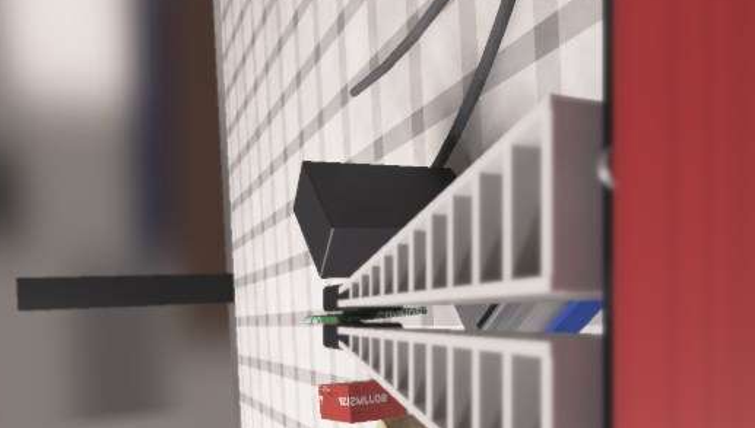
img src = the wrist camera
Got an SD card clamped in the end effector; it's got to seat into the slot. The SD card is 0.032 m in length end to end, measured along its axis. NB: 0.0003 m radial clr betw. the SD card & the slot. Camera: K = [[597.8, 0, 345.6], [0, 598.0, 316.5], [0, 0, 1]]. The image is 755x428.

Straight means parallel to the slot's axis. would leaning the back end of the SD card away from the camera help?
yes
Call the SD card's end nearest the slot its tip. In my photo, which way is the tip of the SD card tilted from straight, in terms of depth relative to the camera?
Away from the camera
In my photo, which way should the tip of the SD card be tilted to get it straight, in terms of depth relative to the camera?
Toward the camera
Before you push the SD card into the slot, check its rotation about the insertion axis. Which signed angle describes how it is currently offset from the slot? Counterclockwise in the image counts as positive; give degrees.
-37°
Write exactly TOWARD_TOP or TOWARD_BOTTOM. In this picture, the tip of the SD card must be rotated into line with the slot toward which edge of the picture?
TOWARD_BOTTOM
